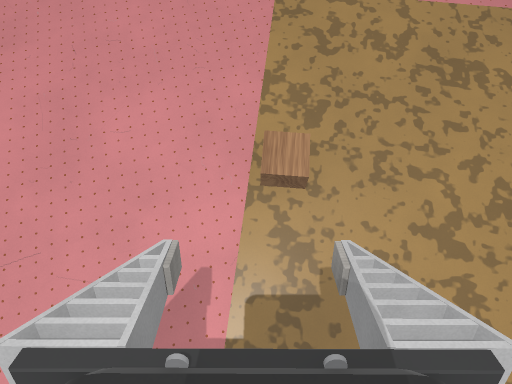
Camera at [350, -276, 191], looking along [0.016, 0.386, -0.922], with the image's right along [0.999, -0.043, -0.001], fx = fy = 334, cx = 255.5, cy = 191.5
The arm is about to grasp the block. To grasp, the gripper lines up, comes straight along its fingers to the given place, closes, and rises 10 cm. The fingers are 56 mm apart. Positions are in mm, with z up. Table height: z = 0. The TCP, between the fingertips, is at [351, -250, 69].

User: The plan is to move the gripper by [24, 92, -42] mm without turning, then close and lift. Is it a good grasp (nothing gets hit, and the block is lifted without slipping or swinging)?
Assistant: No

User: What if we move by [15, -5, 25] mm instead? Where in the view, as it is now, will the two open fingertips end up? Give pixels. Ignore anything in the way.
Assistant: [211, 251] and [401, 251]

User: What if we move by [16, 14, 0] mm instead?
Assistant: [223, 216] and [368, 216]
